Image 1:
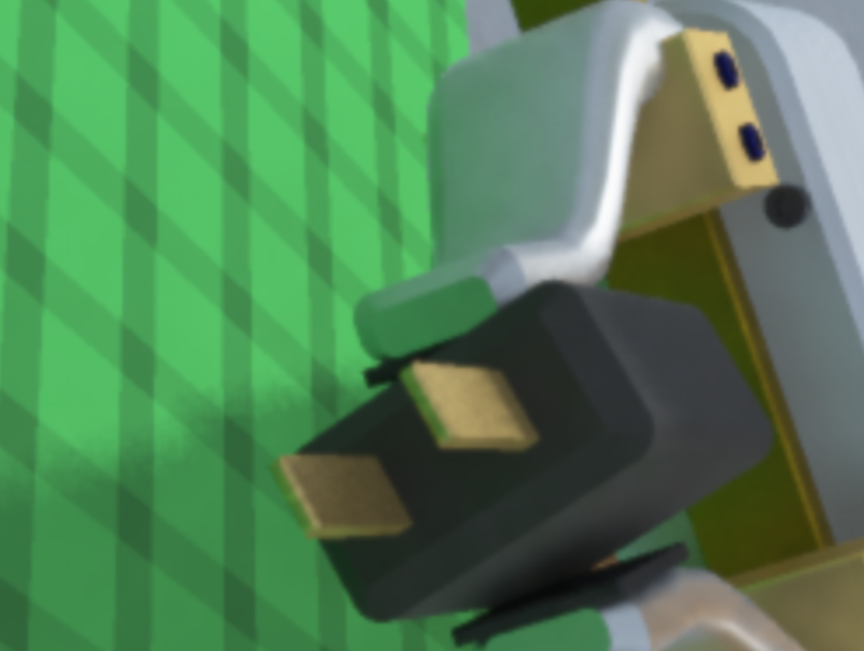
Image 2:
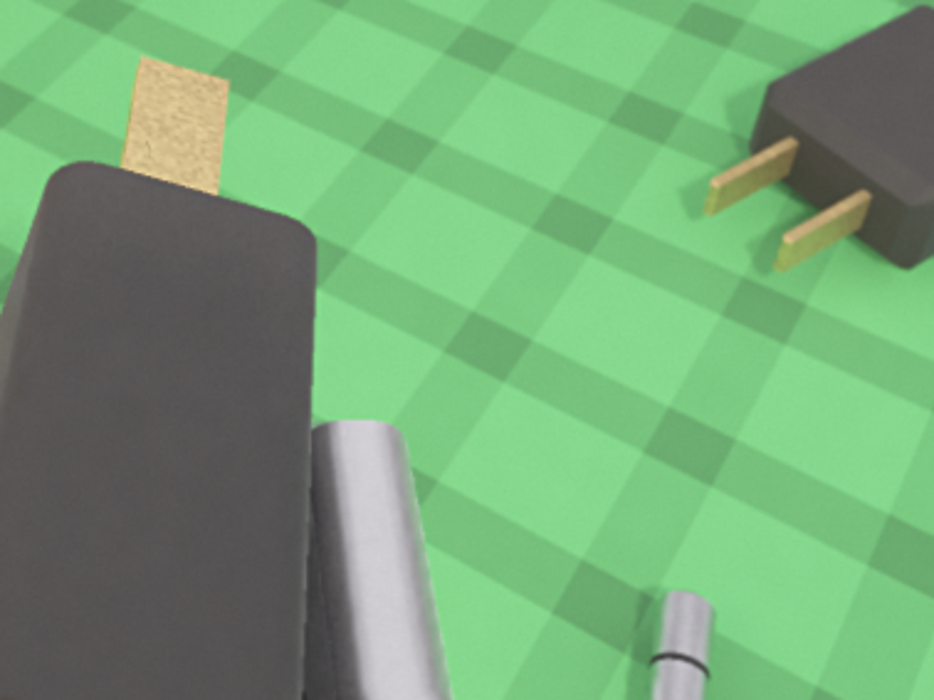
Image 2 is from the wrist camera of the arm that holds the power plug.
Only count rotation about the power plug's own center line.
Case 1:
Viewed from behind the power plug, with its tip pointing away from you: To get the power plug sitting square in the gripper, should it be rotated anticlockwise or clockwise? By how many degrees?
14° anticlockwise

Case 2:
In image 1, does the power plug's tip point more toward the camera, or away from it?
toward

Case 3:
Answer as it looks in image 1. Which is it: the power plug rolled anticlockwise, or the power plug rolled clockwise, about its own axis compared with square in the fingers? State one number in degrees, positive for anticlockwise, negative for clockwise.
14
